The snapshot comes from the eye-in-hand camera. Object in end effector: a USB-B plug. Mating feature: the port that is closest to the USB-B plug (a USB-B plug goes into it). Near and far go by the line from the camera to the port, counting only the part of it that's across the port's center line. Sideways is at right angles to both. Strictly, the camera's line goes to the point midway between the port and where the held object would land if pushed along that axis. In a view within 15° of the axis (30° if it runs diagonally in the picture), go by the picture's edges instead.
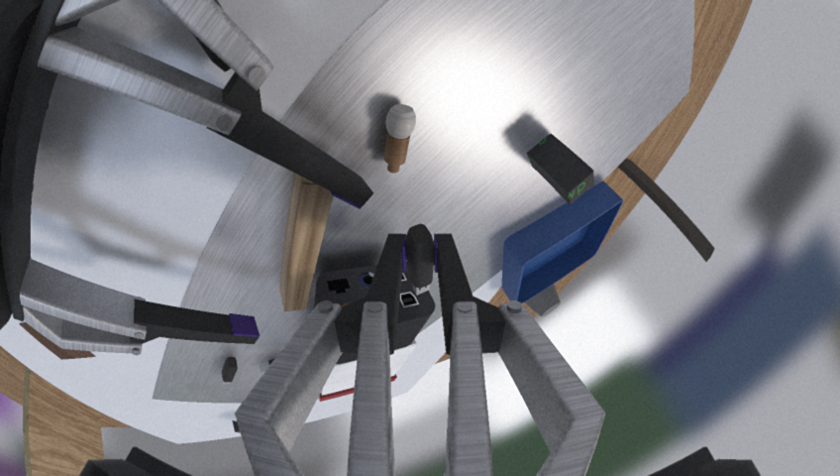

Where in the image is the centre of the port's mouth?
[408, 299]

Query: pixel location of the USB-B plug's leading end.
[420, 287]

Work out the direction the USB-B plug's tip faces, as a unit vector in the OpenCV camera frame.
[0.00, 0.61, 0.79]

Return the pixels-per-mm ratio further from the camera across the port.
1.3

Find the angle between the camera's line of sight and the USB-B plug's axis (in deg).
28

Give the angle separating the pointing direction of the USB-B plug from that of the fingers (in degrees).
61

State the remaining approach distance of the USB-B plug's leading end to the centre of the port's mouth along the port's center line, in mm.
11 mm

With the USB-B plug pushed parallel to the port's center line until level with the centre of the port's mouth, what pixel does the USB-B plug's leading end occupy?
[413, 298]

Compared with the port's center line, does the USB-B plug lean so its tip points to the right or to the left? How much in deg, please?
13° right

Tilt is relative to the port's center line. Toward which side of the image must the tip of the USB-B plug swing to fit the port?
Left

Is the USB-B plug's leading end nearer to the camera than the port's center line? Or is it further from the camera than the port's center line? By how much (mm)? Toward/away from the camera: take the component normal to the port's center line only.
3 mm further

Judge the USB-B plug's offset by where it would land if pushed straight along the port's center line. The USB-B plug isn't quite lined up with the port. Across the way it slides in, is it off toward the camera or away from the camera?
away

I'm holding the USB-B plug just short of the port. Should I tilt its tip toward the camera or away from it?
Toward the camera.

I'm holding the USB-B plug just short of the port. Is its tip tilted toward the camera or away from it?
Away from the camera.
